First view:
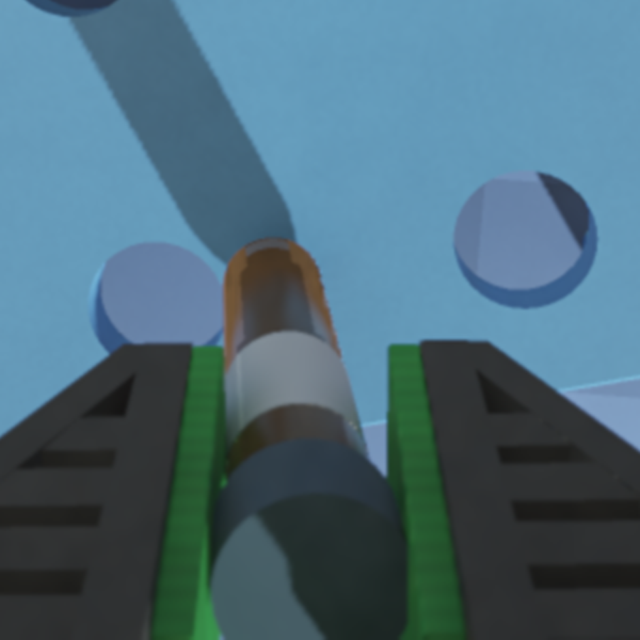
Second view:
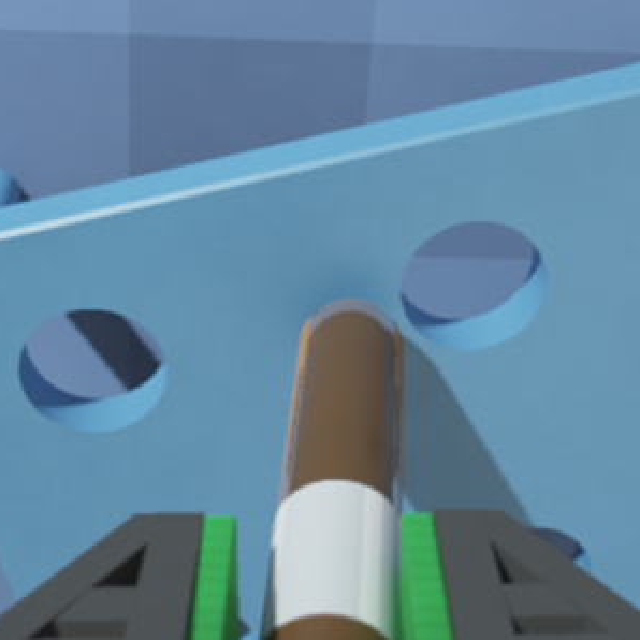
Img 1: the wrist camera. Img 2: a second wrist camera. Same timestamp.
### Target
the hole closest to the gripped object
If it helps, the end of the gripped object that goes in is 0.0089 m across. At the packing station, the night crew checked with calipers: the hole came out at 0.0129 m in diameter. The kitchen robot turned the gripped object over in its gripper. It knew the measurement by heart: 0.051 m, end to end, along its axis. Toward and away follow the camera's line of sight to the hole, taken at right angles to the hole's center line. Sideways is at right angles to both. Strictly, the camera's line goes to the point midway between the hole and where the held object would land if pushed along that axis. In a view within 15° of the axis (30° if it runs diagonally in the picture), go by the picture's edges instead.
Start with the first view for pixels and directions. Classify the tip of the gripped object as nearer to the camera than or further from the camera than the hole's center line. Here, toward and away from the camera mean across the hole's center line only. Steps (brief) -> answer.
The first view: tip at (271, 282), hole at (157, 309)
The second view: tip at (352, 339), hole at (473, 287)
Let g be the gap along the axis, d the offset away from the first view's camera, and s the offset to the right in the first view
s ≈ 8.8 mm
In the first view it looks -6.6 mm out along the axis: 0.38 g + 0.92 d - 0.09 s = -6.6
In the second view it looks 0.8 mm out along the axis: 0.52 g - 0.64 d - 0.57 s = 0.8
Solving: g = 2.3 mm, d = -7.2 mm
Final answer: Nearer

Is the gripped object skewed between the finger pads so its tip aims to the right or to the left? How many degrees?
Left, 4°

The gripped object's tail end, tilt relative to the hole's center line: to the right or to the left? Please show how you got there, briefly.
Tip at (271, 282)
50 mm back along its center line: (313, 579)
If it were straight, that would be at (185, 594)
The difference has a component of 113.3 px to the right
At about 19.0 px/mm, that's 113.3 / 19.0 = 6.0 mm
Its tail end leans asin(6.0 / 50) = 7° that way, so its tip points to the left
Final answer: Right

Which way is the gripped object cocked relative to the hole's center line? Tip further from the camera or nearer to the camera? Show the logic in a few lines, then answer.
Tip at (271, 282)
50 mm back along its center line: (313, 579)
If it were straight, that would be at (185, 594)
The difference has a component of 55.4 px nearer to the camera
At about 17.4 px/mm, that's 55.4 / 17.4 = 3.2 mm
Its tail end leans asin(3.2 / 50) = 4° that way, so its tip points further from the camera
Final answer: Further
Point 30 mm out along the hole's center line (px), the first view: (81, 457)
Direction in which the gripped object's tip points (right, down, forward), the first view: [-0.07, -0.15, 0.99]
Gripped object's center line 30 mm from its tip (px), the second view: (334, 581)
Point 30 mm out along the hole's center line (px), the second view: (552, 505)
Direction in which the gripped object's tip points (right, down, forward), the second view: [0.06, -0.47, 0.88]
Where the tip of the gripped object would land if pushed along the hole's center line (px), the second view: (349, 326)
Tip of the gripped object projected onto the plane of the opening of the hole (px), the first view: (274, 274)

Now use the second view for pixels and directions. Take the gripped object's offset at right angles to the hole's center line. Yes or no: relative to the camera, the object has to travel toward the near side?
Yes

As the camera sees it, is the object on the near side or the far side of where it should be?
the far side
